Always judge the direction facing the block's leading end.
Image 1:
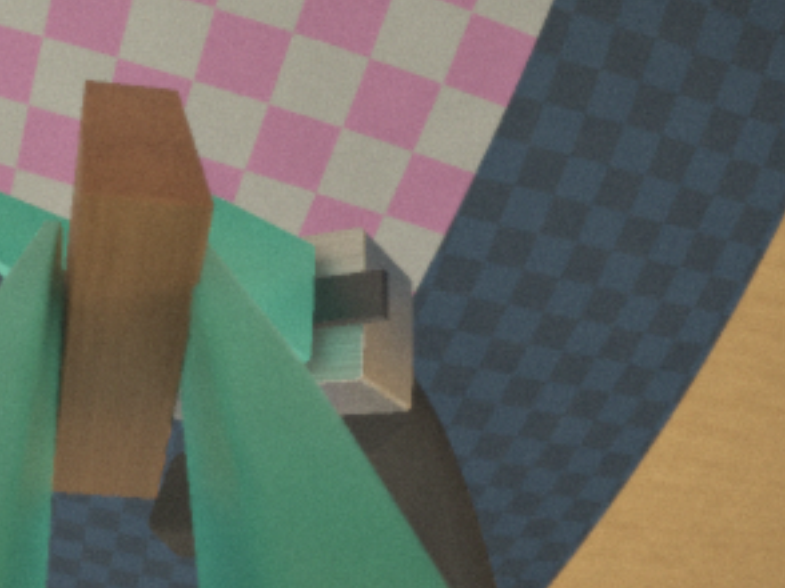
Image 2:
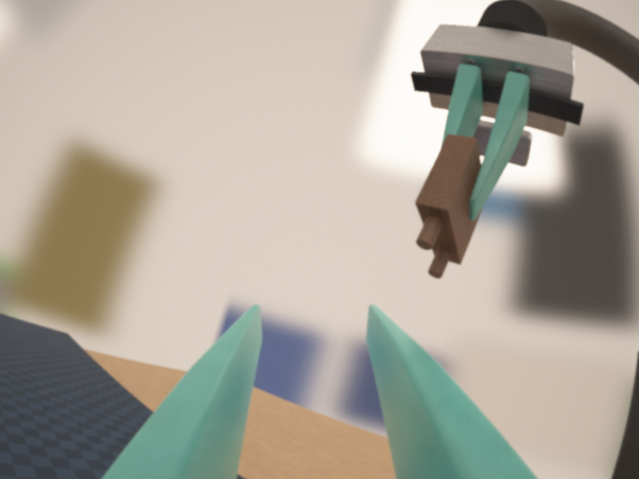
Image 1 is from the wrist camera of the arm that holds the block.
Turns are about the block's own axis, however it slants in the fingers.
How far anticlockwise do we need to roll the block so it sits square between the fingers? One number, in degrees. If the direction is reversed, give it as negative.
-7
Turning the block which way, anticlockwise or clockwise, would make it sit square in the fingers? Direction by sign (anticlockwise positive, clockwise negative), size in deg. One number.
-7
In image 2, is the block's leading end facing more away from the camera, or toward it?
Toward
